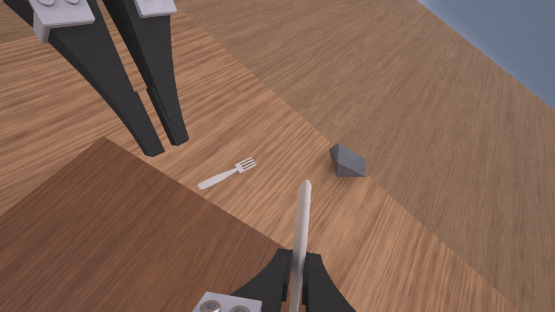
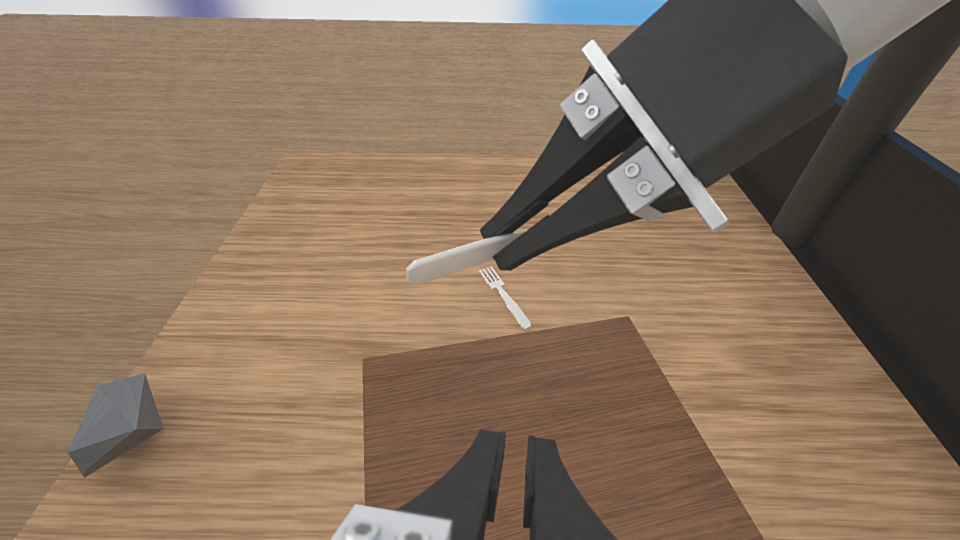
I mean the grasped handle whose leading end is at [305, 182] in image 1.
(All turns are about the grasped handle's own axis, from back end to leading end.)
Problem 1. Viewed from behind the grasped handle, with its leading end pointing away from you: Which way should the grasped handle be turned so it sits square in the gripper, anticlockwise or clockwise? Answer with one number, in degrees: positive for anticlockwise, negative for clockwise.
24
